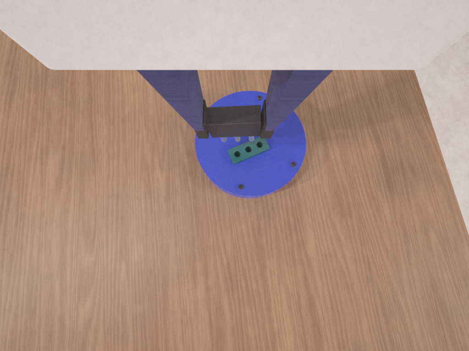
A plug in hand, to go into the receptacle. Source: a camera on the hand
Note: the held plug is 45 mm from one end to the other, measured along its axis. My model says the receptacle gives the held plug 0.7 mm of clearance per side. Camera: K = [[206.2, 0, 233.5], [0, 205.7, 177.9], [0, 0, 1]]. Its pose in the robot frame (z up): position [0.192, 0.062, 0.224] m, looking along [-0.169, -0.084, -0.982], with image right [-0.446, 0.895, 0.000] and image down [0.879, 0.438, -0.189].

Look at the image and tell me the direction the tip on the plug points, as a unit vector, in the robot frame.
[-0.05, 0.07, -1.00]

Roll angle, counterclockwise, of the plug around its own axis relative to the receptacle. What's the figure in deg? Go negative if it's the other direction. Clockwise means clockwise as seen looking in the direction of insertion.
-24

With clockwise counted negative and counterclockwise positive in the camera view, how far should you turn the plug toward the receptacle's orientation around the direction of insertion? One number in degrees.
+24°

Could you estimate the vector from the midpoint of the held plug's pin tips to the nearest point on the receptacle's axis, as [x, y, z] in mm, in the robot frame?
[-3.4, 10.6, 0.0]

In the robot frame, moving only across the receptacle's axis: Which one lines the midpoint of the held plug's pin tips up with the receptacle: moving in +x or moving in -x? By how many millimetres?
-x, 3.4 mm

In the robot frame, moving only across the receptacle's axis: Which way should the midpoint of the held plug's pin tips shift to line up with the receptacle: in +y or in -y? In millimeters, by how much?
+y, 10.6 mm

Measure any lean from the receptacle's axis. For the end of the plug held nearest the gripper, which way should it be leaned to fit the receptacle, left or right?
right

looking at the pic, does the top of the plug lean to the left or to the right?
left

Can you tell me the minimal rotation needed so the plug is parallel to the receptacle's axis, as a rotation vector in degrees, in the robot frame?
[-4, -3, 0]

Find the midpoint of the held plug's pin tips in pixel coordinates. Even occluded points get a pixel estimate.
[237, 139]

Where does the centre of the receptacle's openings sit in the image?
[248, 149]

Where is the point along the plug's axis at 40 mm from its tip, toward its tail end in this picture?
[233, 118]

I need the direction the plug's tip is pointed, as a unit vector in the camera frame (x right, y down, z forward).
[0.09, 0.18, 0.98]

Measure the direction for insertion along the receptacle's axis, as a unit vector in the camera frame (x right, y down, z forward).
[0.00, 0.19, 0.98]

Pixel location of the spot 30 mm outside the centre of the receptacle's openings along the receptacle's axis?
[251, 137]

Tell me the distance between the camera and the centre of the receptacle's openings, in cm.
20.4 cm

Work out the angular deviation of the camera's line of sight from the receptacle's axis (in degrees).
19°

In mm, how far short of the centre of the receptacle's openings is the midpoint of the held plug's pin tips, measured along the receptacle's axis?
Hard to tell from this far: roughly 3 to 24 mm. A closer look would settle it.

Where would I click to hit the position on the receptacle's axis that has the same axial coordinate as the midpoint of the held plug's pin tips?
[250, 141]

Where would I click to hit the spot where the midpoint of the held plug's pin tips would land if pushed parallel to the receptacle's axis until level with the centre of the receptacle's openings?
[237, 147]
